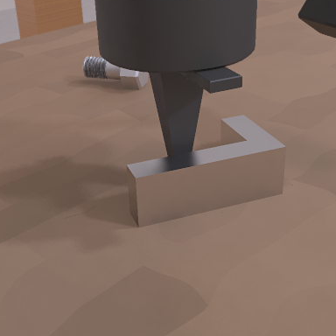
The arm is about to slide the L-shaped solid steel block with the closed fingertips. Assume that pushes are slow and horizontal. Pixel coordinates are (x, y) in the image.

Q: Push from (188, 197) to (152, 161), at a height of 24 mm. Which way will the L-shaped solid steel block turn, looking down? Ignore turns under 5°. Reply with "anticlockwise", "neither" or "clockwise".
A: clockwise
